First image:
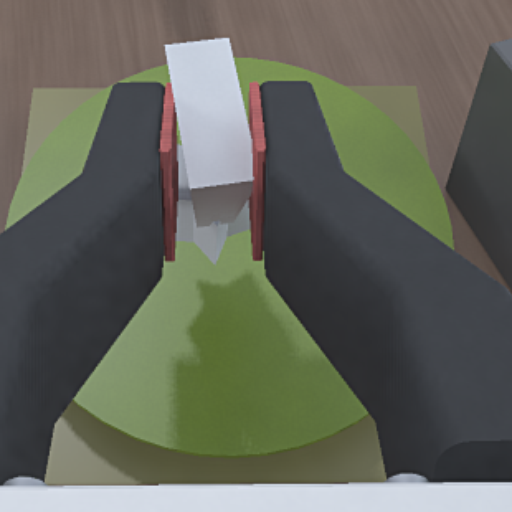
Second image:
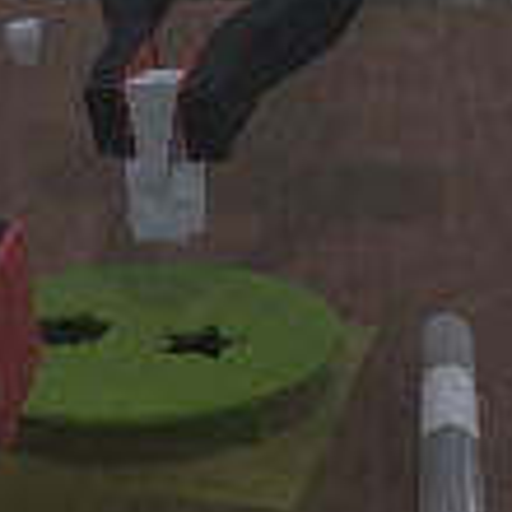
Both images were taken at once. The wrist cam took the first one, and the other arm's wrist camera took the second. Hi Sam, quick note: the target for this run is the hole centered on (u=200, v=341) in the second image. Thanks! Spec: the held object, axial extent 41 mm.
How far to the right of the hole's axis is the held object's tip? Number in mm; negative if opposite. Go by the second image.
-8
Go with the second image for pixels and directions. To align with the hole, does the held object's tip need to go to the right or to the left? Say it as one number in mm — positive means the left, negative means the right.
-8
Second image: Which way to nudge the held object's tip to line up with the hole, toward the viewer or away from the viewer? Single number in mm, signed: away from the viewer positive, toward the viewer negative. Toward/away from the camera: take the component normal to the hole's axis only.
-19
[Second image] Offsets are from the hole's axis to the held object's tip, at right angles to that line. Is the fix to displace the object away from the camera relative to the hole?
No
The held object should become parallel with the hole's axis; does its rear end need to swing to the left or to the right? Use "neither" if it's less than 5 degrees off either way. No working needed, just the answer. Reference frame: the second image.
neither
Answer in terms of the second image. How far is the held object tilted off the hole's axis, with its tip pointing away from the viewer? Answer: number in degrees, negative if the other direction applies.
-2.9
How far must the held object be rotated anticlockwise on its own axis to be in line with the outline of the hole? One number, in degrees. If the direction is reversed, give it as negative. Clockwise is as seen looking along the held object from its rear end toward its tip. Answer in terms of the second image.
-9.1
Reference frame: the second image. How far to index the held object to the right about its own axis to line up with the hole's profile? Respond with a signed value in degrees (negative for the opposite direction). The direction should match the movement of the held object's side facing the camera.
-9.1
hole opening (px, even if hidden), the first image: (148, 210)
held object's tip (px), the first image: (206, 220)
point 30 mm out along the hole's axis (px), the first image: (139, 139)
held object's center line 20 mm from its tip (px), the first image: (208, 172)
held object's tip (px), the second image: (165, 233)
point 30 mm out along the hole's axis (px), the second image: (197, 226)
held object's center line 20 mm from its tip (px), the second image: (162, 157)
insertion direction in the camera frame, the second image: [-0.01, 0.93, 0.37]
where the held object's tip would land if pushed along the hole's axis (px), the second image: (167, 315)
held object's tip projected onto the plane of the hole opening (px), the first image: (207, 268)
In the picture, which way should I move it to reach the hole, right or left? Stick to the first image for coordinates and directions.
left
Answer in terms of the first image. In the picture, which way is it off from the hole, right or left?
right
